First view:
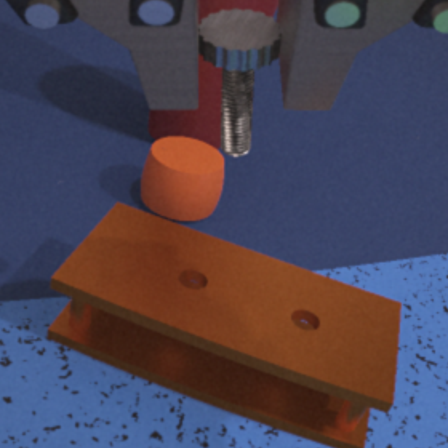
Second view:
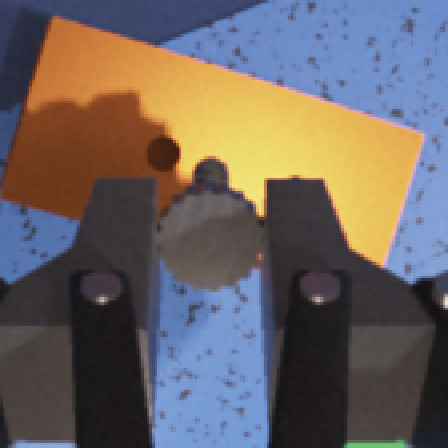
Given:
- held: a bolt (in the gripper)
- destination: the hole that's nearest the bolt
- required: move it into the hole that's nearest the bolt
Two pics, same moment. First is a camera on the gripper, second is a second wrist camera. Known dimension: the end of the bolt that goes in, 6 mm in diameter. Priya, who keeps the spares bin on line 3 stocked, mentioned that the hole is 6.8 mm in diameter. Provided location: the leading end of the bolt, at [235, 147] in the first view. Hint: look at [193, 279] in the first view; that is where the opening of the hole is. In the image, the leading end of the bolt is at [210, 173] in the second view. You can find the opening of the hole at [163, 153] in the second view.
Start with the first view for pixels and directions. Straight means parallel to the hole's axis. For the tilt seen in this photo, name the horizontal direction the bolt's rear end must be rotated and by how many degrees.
Right, 10°
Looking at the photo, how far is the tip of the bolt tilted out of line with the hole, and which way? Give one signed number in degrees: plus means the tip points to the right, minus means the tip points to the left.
10°
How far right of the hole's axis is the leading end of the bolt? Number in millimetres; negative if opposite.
1.6
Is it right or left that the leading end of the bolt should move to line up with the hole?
left
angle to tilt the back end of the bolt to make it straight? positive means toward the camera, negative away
-15°
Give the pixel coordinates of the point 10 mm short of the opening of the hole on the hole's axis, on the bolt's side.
[202, 244]
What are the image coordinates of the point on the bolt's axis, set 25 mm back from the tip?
[239, 37]
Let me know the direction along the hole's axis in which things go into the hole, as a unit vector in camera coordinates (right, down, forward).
[-0.21, 0.83, 0.51]
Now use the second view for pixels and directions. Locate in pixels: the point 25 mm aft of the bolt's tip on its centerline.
[210, 237]
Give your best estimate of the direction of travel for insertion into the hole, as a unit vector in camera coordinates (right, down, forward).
[-0.21, -0.15, 0.97]
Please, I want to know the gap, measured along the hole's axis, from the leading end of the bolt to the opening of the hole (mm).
34.6 mm
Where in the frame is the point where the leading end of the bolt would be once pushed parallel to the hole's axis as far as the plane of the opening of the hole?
[172, 154]
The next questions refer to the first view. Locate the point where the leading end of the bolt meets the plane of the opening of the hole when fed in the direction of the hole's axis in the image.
[199, 280]
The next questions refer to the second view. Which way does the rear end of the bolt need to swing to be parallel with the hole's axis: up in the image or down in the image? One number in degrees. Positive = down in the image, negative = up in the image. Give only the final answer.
-13
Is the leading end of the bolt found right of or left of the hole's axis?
right
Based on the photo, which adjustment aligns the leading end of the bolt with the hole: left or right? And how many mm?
left, 1.6 mm
